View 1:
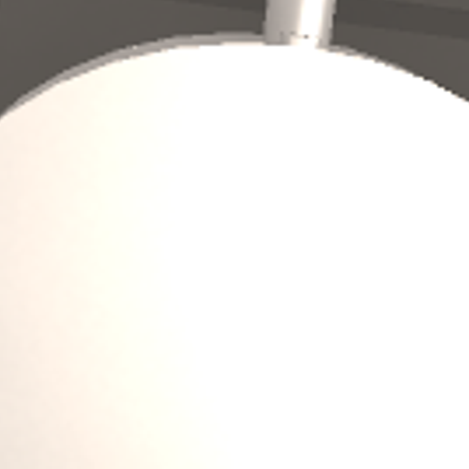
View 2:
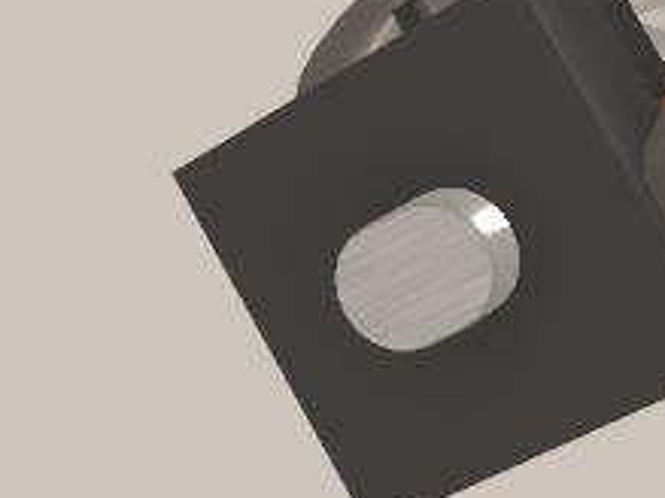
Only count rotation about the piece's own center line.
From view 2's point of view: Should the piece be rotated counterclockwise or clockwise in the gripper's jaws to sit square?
clockwise
